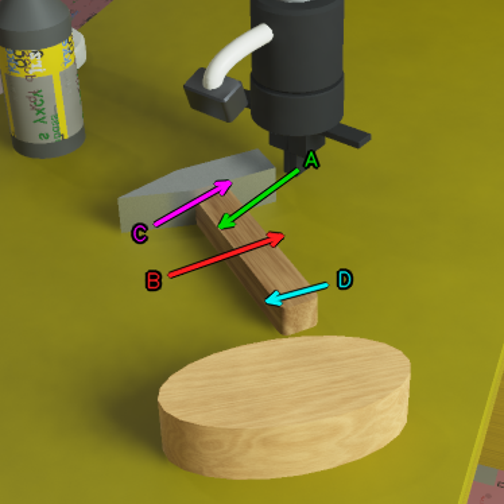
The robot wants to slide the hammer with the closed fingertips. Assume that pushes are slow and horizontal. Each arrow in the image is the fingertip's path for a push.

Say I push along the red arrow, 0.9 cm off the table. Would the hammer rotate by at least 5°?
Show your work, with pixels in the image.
The push goes from (170, 275) to (281, 236).
In the image, it goes mostly right.
The center of mass is at (212, 195). Projected to the push's height, it's at (212, 202).
The push's line passes below the center of mass.
Pushing right, below the center of mass, turns it counterclockwise.
Answer: Yes.
